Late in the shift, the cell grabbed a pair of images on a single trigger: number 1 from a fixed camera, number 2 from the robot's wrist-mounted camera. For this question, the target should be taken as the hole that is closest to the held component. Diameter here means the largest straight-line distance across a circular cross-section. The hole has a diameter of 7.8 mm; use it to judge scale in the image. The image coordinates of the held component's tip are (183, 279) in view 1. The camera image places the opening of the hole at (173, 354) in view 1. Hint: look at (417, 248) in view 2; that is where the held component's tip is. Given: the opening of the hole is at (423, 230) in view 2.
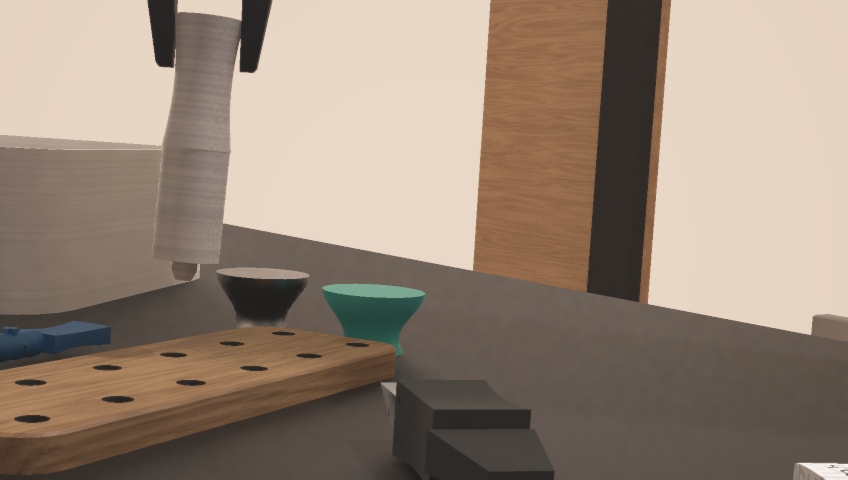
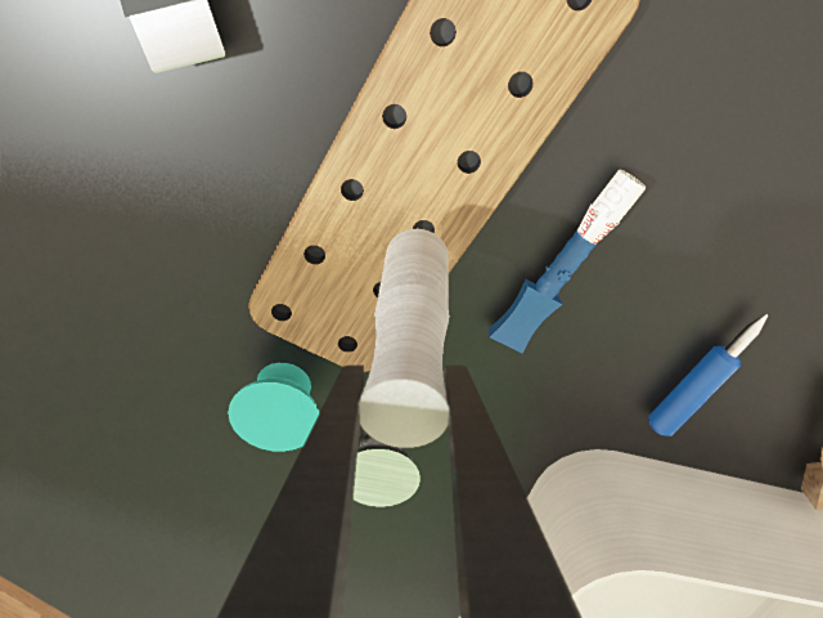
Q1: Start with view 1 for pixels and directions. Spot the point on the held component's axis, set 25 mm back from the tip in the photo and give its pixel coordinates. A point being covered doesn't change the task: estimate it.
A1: (192, 192)
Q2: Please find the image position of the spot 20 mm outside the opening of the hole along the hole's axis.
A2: (176, 286)
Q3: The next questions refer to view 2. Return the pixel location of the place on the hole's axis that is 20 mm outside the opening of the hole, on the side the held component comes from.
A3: (424, 256)
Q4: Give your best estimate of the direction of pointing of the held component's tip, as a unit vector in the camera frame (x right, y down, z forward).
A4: [0.05, -0.55, 0.83]
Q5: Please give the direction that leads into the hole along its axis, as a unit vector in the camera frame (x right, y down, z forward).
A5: [0.00, -0.52, 0.85]
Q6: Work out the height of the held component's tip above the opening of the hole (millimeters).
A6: 22 mm
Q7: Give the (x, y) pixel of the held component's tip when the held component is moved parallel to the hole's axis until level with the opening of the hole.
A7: (417, 219)
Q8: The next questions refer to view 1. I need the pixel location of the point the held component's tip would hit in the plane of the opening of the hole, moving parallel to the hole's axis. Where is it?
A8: (179, 357)
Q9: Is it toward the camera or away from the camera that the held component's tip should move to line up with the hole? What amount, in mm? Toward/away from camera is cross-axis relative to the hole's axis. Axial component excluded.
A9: Away, 4 mm
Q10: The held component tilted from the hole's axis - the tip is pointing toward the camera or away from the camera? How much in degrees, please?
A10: Toward, 2°
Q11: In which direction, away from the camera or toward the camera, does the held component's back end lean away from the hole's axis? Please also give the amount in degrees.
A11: Away, 2°
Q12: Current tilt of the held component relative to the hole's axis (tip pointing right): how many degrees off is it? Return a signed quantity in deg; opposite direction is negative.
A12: -3
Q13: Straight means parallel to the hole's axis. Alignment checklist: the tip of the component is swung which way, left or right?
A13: left
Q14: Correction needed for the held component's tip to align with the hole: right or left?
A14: Left
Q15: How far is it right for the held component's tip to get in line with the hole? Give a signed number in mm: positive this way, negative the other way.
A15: -2
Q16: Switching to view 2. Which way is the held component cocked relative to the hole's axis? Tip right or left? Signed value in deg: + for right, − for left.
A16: 3
